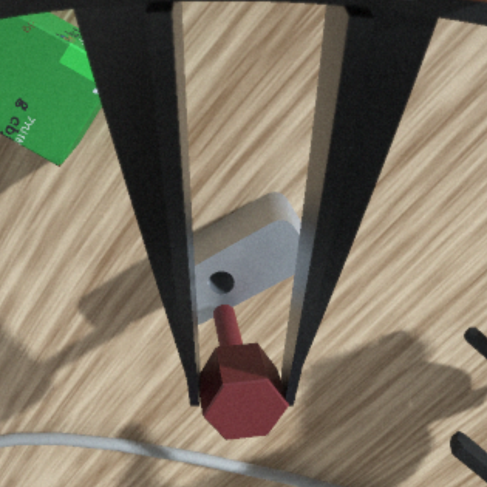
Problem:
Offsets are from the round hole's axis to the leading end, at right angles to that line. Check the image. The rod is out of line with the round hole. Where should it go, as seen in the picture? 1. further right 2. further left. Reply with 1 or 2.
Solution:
2
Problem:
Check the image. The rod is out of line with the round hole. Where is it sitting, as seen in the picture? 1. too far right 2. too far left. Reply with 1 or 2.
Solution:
1
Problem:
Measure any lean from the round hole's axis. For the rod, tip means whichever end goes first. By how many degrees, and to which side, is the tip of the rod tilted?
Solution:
7° to the left
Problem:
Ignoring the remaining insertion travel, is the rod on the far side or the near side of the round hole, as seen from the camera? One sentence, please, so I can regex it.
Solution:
It is on the far side.
